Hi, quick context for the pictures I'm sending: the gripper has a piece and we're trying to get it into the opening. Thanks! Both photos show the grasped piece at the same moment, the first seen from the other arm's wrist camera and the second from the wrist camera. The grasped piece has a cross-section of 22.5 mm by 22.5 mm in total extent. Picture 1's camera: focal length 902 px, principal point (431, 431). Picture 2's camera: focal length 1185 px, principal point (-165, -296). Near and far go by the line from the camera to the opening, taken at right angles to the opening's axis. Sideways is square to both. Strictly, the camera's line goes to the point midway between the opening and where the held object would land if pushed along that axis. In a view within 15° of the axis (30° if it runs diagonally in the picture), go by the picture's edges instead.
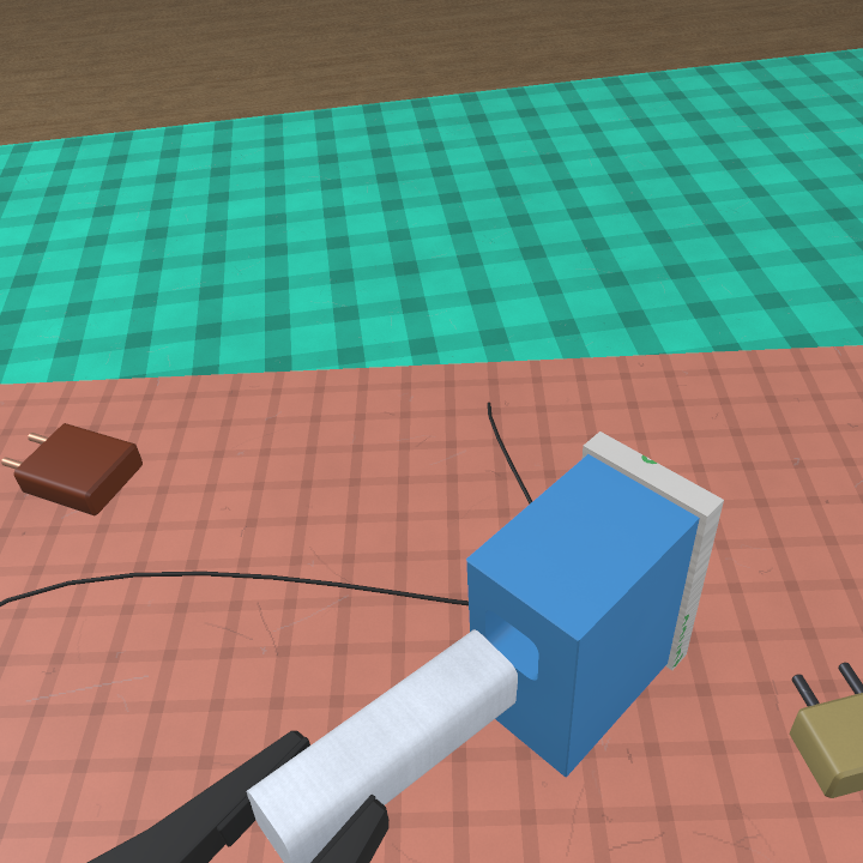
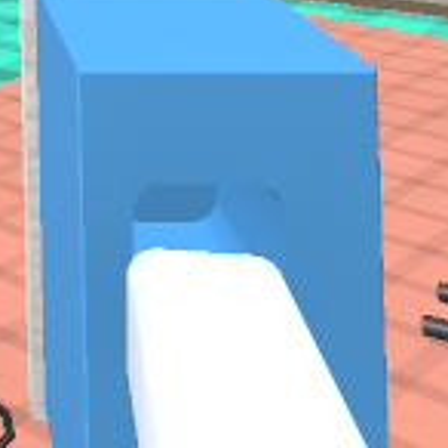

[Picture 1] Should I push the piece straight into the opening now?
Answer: No. Swing the piece's tail end 7° toward the bottom of the picture, pivoting on its leading end. Move the piece 0.0010 m toward the top of the picture and 0.0080 m toward the viewer. Then guide it straight in.
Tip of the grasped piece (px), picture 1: (493, 666)
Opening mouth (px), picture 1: (511, 645)
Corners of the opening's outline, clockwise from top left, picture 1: (484, 605), (539, 645), (537, 684), (486, 645)
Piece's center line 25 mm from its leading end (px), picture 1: (435, 710)
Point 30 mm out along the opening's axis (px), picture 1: (447, 706)
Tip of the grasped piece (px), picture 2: (206, 332)
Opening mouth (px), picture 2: (209, 259)
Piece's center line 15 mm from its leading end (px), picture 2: (221, 381)
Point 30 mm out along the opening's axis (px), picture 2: (268, 363)
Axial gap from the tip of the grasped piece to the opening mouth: 0.0063 m
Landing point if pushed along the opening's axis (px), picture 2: (196, 311)
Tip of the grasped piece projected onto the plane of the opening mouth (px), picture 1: (506, 654)
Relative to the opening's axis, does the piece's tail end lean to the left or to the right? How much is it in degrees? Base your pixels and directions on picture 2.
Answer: 4° left
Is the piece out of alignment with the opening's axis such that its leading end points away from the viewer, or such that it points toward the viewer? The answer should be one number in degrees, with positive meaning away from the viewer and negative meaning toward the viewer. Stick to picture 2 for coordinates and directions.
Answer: 5
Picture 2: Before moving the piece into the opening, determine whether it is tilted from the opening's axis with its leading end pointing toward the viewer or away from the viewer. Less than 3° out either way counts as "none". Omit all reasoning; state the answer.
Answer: Away
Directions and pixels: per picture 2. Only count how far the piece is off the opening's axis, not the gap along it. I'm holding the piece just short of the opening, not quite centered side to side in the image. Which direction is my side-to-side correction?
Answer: Rightward.
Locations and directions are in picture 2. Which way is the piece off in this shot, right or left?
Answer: It's off to the left.
